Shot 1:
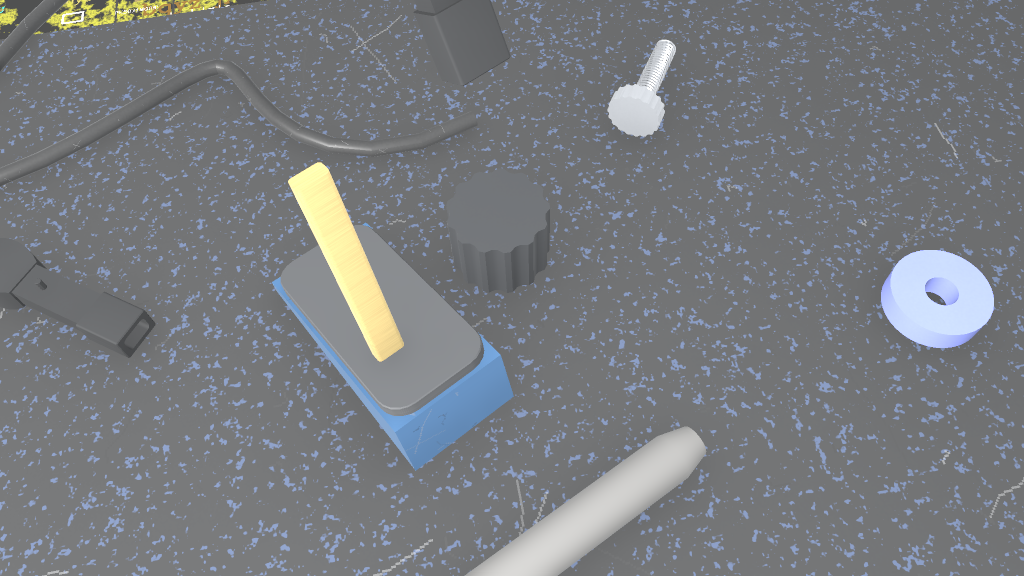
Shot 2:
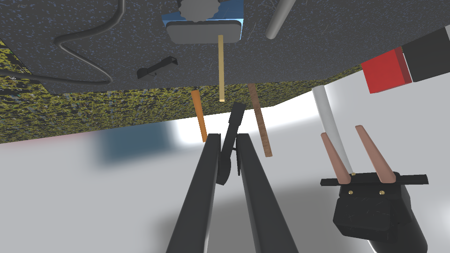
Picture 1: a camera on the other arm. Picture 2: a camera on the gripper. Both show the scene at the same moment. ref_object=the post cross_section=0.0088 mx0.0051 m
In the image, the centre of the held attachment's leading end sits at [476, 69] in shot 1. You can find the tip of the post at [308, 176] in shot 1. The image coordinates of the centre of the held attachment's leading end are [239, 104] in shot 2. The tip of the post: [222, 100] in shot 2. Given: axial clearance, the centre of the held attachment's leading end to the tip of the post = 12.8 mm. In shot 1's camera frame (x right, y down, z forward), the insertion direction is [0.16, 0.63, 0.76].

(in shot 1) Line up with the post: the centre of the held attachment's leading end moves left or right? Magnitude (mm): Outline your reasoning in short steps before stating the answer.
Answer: Leading end at [476, 69], post at [308, 176]
Gap along the axis ≈ 12.8 mm
Pushed straight on, it lands at [486, 115]
Its miss has a component of 188.2 px right
Scale that way ≈ 4.43 px/mm
Offset = 188.2 / 4.43 = 42.5 mm
Final answer: left, 42.5 mm
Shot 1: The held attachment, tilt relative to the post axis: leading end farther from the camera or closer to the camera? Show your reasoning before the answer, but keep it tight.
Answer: Leading end at [476, 69]
10 mm back along its center line: [459, 25]
If it were straight, that would be at [467, 29]
The difference has a component of 7.4 px farther from the camera
At about 2.69 px/mm, that's 7.4 / 2.69 = 2.8 mm
Its back end leans asin(2.8 / 10) = 16° that way, so its leading end points closer to the camera
Final answer: closer
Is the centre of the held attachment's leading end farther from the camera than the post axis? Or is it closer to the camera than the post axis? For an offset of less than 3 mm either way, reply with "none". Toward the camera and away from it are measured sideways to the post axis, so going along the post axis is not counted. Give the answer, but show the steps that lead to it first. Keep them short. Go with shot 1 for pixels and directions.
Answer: Shot 1: leading end at [476, 69], post at [308, 176]
Shot 2: leading end at [239, 104], post at [222, 100]
Let g be the gap along the axis, d the offset away from shot 1's camera, and s the offset to the right in shot 1
s ≈ 42.5 mm
In shot 1 it looks 7.1 mm out along the axis: 0.79 g + 0.61 d - 0.08 s = 7.1
In shot 2 it looks 13.9 mm across the axis (right is positive): -0.94 d + 0.35 s = 13.9
Solving: g = 12.5 mm, d = 1.0 mm
Final answer: none
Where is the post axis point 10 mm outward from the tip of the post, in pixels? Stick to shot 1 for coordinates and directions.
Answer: [292, 141]
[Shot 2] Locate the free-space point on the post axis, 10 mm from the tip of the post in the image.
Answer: [222, 110]
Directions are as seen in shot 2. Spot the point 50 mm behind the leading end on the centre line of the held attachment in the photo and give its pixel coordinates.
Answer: [222, 166]
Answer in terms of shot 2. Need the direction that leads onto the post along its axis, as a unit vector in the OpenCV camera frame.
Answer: [-0.02, -1.00, 0.09]
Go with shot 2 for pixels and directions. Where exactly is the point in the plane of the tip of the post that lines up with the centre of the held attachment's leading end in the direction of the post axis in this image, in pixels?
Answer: [239, 88]
